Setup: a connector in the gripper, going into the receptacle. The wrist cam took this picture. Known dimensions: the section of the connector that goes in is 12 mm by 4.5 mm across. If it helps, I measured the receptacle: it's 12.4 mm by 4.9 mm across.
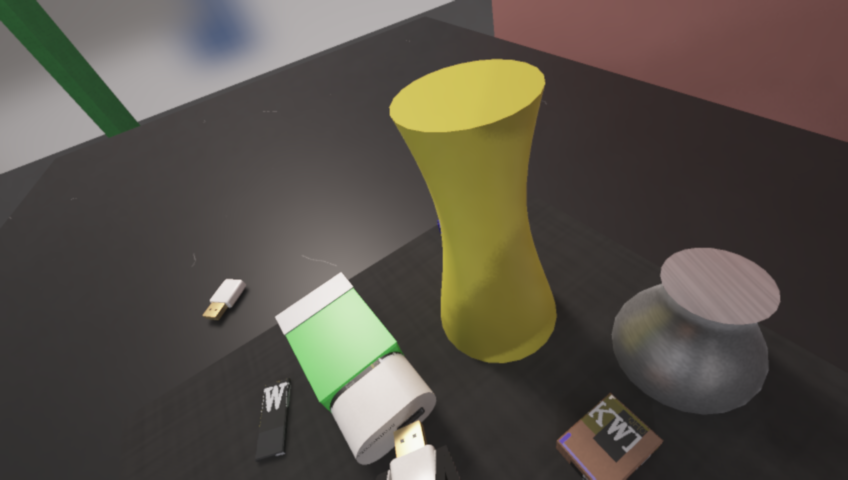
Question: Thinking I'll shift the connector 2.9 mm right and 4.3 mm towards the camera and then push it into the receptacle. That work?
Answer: No. That move goes the wrong way. Swing the connector's back end 21° right and 14° away from the camera, pivoting on its leading end. Move the connector 2.9 mm right and 4.3 mm away from the camera. Then guide it straight in.
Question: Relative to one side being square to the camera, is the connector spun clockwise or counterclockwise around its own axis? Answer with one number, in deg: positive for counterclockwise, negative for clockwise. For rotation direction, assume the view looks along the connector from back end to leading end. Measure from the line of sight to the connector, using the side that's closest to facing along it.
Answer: 16
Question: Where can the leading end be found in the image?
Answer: [408, 428]
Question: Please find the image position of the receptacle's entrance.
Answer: [411, 420]
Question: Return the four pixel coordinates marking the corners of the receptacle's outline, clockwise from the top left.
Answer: [398, 428], [421, 408], [423, 412], [401, 431]
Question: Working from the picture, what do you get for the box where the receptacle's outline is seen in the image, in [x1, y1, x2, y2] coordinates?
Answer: [398, 408, 423, 431]
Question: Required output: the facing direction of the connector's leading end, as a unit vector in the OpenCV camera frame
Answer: [-0.20, -0.45, 0.87]
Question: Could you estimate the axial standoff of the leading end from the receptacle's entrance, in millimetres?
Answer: 3.8
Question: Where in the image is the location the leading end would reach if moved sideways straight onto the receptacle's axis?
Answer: [416, 427]
